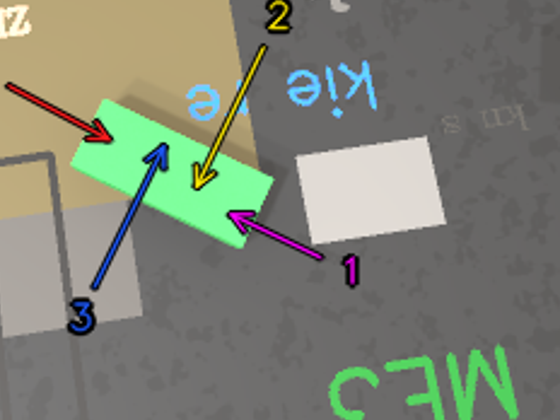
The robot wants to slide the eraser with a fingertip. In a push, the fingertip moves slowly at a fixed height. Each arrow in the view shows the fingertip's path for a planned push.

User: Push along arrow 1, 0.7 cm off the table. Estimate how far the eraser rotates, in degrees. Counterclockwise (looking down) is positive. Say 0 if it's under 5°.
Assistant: 0
